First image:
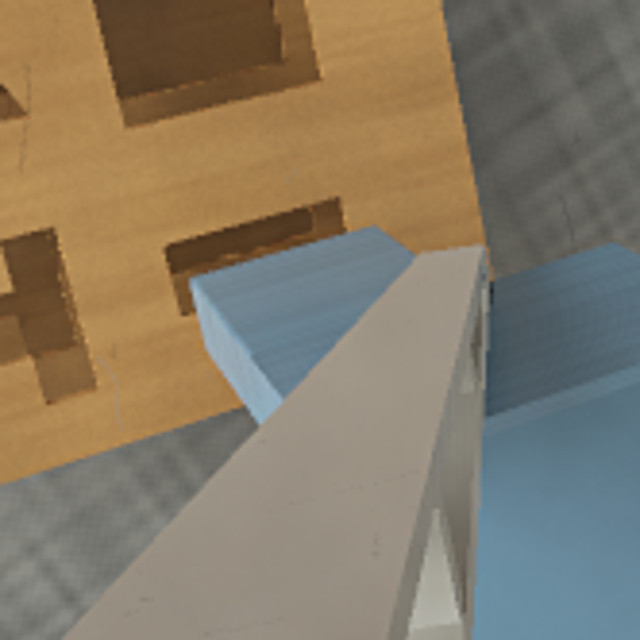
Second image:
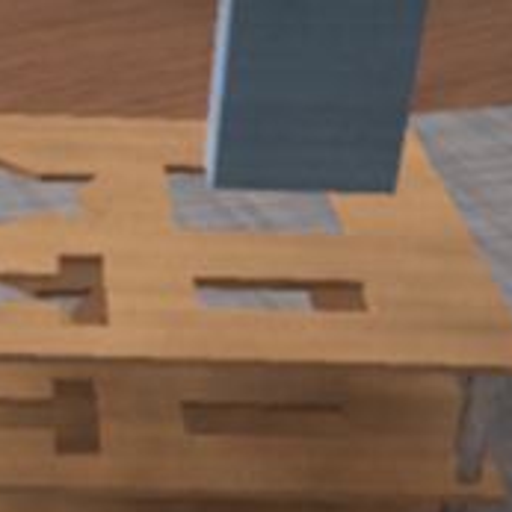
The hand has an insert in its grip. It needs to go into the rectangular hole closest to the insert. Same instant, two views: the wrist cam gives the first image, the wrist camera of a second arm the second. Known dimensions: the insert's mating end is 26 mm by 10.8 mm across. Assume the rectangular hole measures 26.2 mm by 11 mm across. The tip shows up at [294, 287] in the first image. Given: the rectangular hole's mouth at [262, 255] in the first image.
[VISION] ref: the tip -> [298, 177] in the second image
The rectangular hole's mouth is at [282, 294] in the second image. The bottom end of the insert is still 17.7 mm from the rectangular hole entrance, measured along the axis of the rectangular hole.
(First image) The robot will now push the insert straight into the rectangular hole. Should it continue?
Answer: Yes. It's lined up and straight, so slide it straight in.
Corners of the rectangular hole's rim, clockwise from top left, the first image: [162, 245], [341, 195], [356, 265], [180, 317]
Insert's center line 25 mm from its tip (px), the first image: [347, 341]
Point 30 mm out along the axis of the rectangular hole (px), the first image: [319, 312]
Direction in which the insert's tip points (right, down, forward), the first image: [-0.45, -0.19, 0.87]
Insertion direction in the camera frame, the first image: [-0.45, -0.19, 0.87]
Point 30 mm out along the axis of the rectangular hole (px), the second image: [310, 89]
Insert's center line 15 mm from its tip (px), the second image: [313, 69]
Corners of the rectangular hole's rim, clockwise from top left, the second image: [192, 276], [363, 280], [376, 312], [198, 307]
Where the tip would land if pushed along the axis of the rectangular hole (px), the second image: [282, 294]
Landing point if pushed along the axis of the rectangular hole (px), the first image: [262, 256]
